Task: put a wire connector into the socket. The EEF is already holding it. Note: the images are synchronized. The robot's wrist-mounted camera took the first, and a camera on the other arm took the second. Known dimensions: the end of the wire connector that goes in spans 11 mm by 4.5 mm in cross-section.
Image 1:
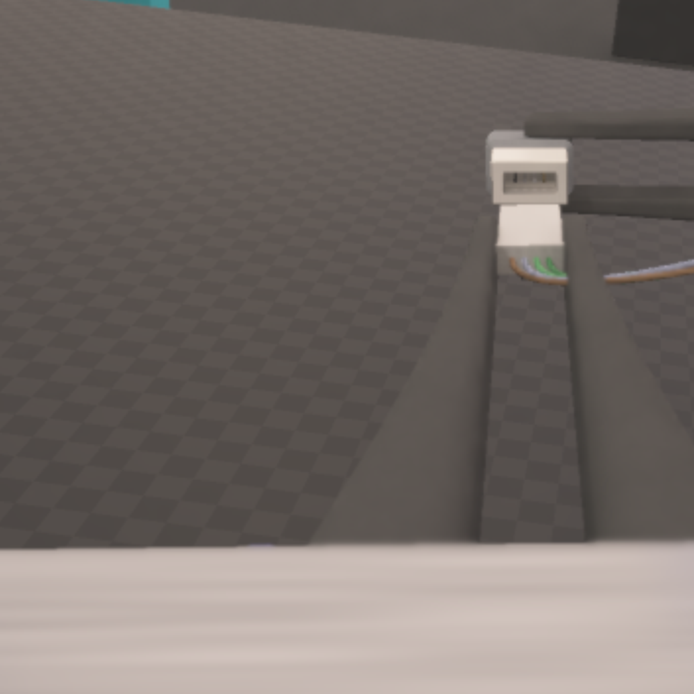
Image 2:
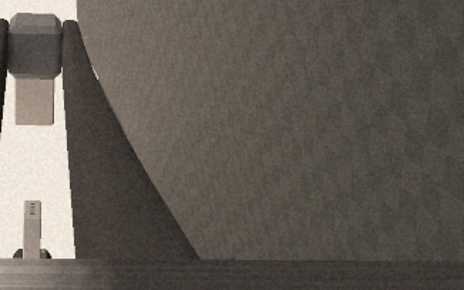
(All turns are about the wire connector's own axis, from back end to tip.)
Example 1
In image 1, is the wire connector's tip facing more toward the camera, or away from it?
Away
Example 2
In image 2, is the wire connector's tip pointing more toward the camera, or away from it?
Toward
